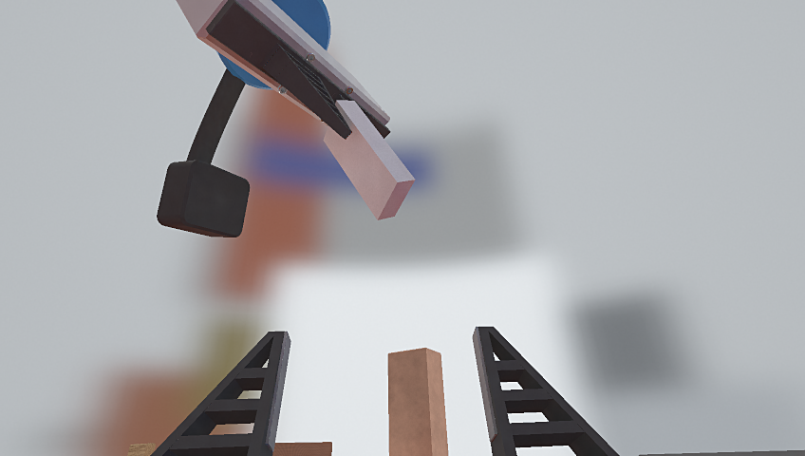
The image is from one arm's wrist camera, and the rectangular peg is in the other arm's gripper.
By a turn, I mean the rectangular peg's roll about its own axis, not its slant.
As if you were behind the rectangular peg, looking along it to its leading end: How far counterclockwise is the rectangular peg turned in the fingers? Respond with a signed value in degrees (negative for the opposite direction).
-32
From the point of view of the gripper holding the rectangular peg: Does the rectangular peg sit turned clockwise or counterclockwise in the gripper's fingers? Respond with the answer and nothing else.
Clockwise
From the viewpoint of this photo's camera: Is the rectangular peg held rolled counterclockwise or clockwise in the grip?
Counterclockwise
